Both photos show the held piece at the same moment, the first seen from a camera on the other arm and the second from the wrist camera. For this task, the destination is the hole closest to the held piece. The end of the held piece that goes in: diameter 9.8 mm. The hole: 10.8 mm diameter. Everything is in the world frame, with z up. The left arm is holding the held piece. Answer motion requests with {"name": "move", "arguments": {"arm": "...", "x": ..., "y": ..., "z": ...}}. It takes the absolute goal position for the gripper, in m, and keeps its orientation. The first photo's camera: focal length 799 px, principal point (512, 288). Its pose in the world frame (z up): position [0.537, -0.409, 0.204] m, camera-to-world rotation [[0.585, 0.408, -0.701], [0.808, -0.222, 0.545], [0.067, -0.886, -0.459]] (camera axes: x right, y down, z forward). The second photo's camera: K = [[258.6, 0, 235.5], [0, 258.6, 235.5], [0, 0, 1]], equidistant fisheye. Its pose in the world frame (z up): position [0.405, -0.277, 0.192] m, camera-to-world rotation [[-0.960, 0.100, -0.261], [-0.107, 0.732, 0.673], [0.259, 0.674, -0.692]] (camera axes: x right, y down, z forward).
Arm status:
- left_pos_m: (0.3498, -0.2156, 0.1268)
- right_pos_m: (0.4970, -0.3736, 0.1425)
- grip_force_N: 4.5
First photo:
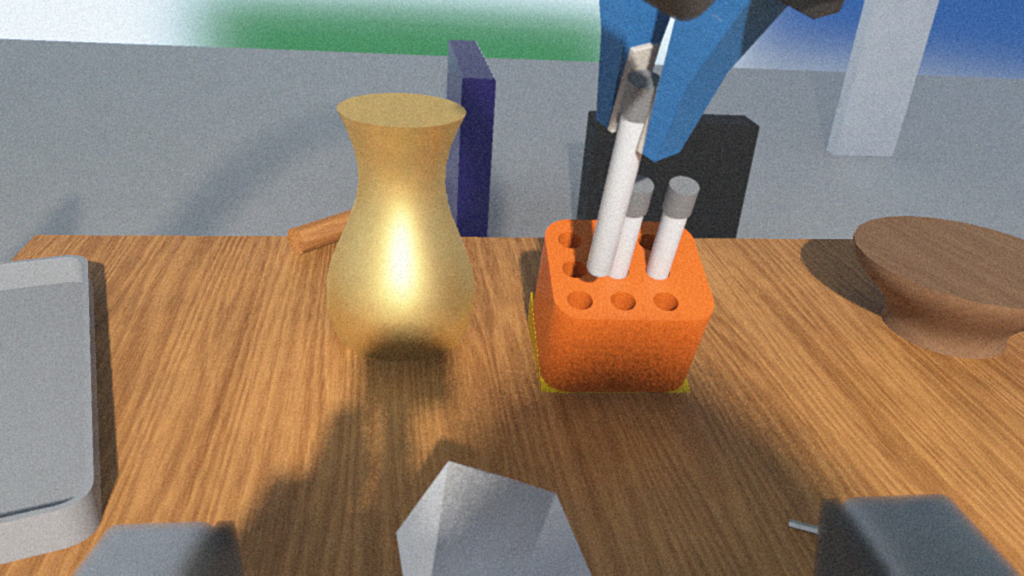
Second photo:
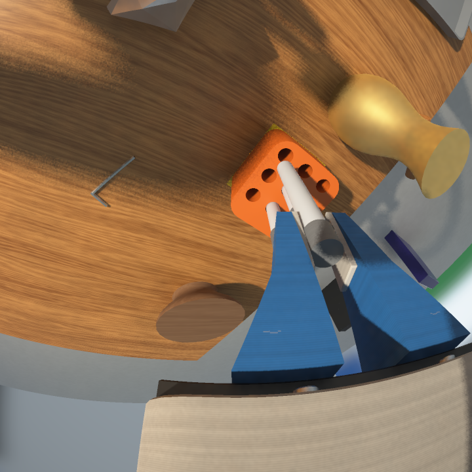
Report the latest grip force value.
4.5 N

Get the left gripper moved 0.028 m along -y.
{"name": "move", "arguments": {"arm": "left", "x": 0.3498, "y": -0.2436, "z": 0.1268}}

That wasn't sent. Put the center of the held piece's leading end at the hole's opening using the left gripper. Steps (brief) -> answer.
Now at (0.3498, -0.2156, 0.1268)
Move by (-0.0092, 0.0007, -0.0185)
x: 0.3498 - 0.0092 = 0.3406
y: -0.2156 + 0.0007 = -0.2149
z: 0.1268 - 0.0185 = 0.1083
So: {"name": "move", "arguments": {"arm": "left", "x": 0.3406, "y": -0.2149, "z": 0.1083}}
